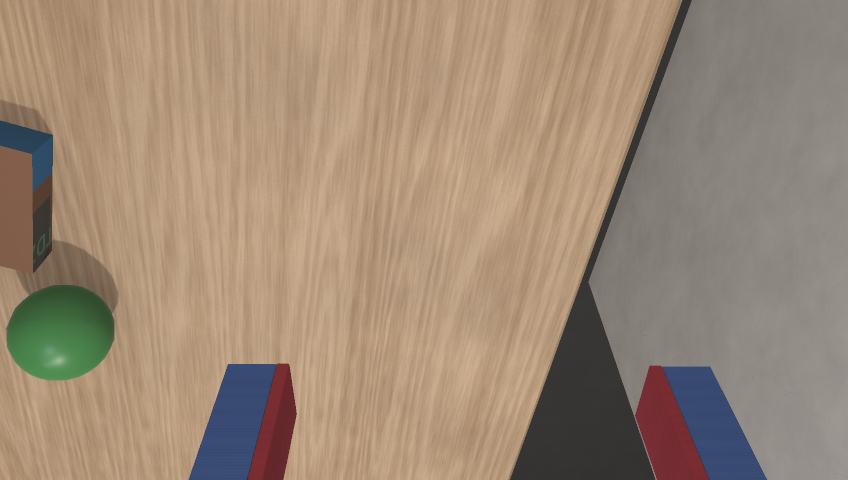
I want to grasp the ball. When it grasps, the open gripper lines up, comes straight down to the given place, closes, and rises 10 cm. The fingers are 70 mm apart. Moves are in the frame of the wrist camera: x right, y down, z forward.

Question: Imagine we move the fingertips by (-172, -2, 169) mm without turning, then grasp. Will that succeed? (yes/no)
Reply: yes

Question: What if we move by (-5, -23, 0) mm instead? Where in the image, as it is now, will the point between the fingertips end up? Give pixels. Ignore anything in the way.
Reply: (444, 273)

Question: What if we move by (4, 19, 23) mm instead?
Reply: (477, 448)
